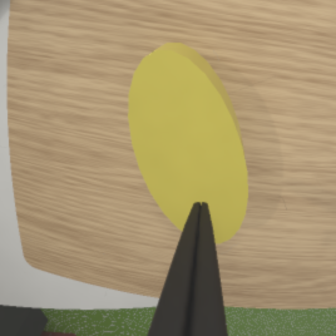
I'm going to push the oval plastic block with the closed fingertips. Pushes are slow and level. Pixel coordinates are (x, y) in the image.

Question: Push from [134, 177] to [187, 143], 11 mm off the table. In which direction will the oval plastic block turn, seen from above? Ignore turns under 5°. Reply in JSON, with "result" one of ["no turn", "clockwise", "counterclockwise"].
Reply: {"result": "no turn"}

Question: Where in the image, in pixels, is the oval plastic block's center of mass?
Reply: [192, 145]

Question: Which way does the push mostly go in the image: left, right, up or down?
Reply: right
